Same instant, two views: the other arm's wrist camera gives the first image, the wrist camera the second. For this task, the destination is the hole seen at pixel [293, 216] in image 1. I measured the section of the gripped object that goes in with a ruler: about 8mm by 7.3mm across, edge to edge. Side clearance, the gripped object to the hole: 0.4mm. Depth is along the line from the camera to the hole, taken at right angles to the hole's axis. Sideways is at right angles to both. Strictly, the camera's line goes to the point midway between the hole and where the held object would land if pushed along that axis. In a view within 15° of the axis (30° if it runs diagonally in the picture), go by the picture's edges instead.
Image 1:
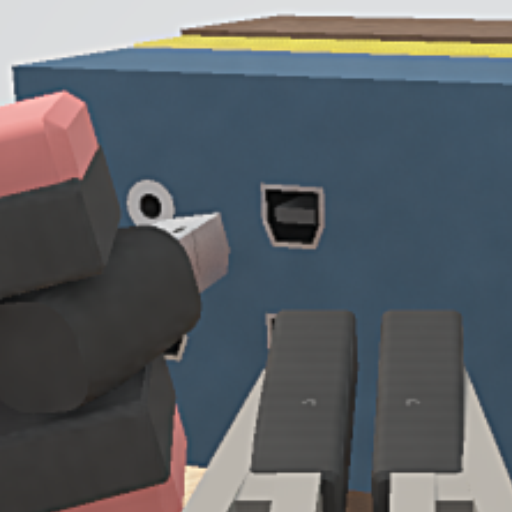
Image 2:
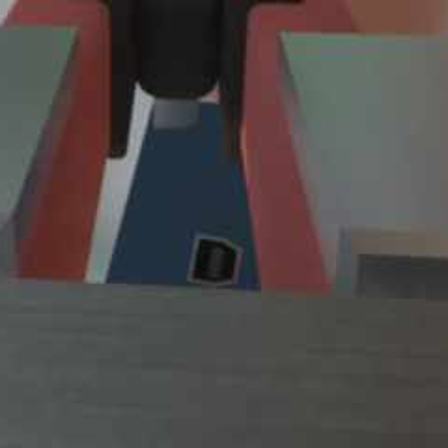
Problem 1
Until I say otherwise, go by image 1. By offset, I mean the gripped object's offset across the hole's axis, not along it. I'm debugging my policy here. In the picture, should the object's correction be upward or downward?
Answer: Downward
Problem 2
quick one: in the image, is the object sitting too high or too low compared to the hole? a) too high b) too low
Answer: a
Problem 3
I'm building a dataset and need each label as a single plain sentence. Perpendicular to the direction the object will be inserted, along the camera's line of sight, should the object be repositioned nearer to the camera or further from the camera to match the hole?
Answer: It should be repositioned further from the camera.
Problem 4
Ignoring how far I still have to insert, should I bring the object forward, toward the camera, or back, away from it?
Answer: I should bring it back.
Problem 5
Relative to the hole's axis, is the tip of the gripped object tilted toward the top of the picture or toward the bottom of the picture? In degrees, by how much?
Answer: up, 5°
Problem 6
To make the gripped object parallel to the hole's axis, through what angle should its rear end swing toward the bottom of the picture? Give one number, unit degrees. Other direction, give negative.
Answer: -5
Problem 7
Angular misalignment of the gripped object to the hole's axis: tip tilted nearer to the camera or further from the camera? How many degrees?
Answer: nearer, 3°
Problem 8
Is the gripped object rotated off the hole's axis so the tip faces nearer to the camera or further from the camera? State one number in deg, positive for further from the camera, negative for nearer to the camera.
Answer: -3
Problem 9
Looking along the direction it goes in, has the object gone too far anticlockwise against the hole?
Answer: Yes
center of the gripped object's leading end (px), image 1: [199, 245]
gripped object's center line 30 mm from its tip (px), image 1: [47, 347]
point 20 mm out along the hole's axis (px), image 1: [229, 247]
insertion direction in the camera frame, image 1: [0.32, -0.27, 0.91]
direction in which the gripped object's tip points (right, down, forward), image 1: [0.33, -0.36, 0.87]
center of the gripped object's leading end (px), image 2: [176, 108]
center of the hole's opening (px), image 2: [215, 261]
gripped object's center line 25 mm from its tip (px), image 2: [178, 13]
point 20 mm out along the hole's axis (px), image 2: [209, 212]
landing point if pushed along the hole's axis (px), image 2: [193, 223]
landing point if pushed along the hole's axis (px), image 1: [337, 181]
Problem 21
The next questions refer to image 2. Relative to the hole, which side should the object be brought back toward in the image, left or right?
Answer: Right
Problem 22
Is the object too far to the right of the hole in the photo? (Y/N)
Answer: N
